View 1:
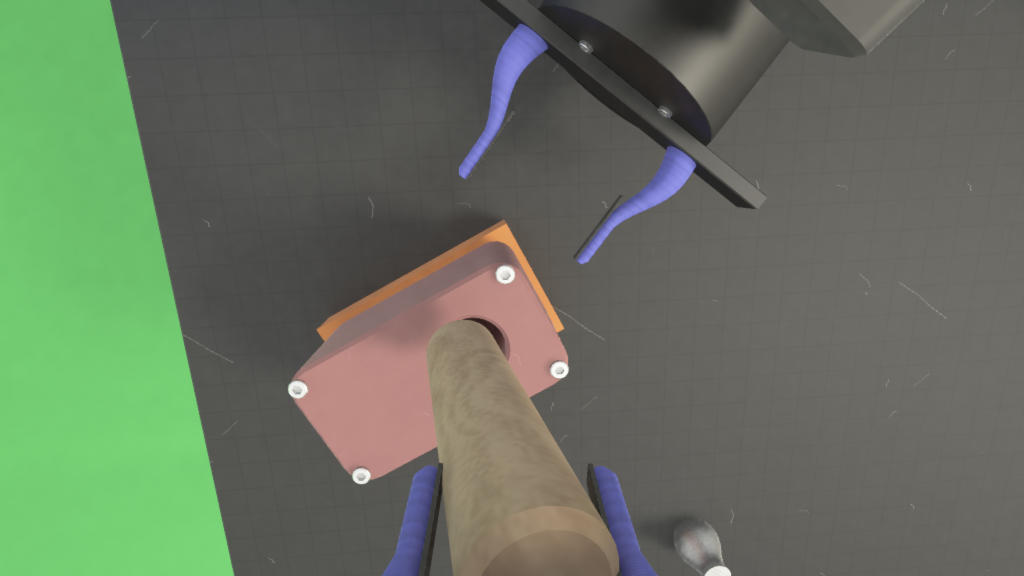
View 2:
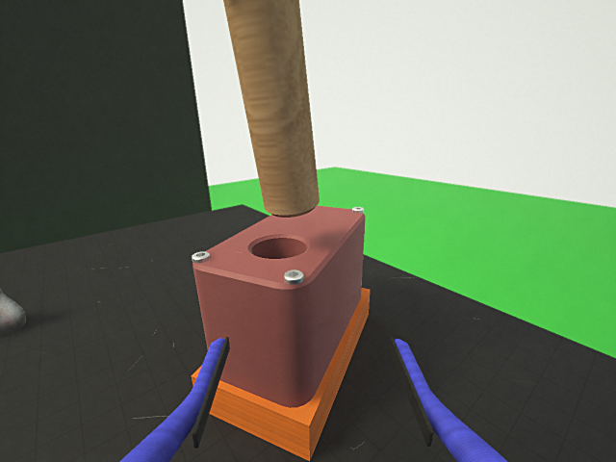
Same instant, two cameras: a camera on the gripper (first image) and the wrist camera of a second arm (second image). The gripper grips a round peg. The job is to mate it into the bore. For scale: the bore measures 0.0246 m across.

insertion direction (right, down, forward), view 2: [0.02, 0.94, 0.35]
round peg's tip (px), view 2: (292, 207)
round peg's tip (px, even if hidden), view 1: (461, 351)
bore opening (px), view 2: (279, 245)
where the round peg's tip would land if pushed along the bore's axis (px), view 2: (294, 247)
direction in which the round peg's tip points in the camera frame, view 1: [-0.21, -0.19, 0.96]
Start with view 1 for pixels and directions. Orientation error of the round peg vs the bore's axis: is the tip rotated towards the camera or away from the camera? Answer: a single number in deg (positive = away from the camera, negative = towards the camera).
2.8
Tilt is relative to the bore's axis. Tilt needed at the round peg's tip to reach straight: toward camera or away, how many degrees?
Toward, 2.8°
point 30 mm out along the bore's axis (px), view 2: (275, 177)
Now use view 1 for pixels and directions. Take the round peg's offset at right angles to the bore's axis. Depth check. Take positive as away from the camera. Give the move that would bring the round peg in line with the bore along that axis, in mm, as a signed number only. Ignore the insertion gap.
+6
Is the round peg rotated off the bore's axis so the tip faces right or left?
left
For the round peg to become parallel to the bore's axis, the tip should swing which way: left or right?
right
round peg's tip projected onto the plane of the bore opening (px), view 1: (463, 333)
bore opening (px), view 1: (473, 350)
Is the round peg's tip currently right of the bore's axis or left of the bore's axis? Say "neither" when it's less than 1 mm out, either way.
left
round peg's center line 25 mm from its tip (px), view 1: (471, 380)
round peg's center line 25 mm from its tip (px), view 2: (283, 146)
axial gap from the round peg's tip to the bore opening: 18 mm
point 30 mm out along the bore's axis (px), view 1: (471, 385)
